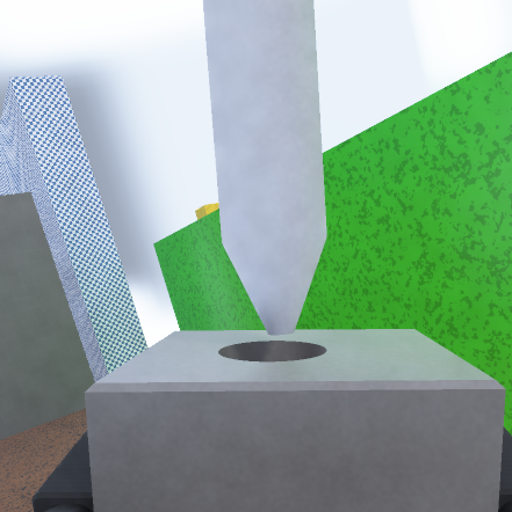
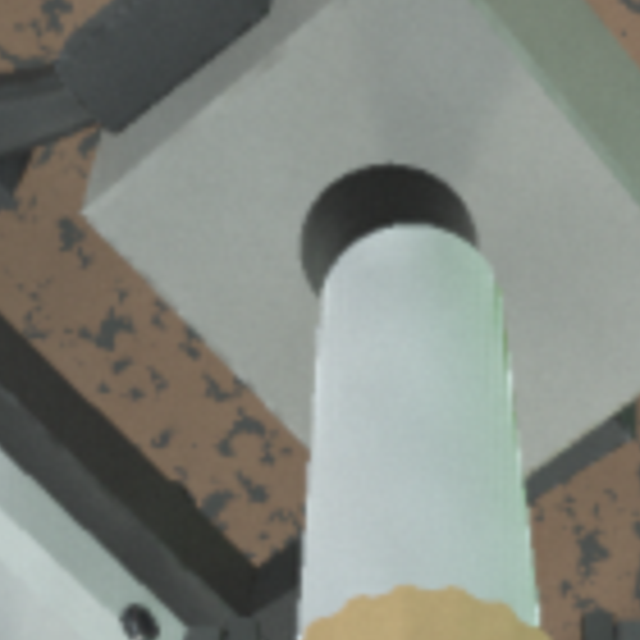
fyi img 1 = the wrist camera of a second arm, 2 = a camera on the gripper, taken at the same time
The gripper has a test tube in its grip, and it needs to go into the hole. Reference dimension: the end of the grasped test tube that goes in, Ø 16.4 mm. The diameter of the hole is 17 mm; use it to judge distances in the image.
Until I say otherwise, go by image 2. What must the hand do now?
Swing the test tube's tail end 4 degrees farther from the camera, pivoting on its tip. Shift the test tube 2.0 mm left. Then guide it straight in.
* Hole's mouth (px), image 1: (272, 350)
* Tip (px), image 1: (281, 333)
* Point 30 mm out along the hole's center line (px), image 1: (269, 150)
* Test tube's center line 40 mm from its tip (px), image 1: (263, 69)
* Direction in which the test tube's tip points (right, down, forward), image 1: [0.06, 0.99, 0.11]
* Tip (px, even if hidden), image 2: (410, 258)
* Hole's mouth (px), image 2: (388, 248)
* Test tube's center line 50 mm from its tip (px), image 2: (415, 477)
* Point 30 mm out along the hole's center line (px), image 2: (388, 390)
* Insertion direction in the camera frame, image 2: [0.00, -0.56, 0.83]
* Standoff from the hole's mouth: 2.4 mm
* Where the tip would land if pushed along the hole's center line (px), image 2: (409, 248)
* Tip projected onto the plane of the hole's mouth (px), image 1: (281, 348)

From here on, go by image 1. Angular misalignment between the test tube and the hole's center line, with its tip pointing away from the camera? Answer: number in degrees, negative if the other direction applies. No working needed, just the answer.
-3

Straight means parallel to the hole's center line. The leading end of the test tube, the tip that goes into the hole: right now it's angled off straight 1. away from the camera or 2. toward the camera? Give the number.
2

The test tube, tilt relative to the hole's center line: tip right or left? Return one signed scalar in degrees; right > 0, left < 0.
+3

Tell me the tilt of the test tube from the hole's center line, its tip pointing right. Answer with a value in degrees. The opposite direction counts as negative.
+3
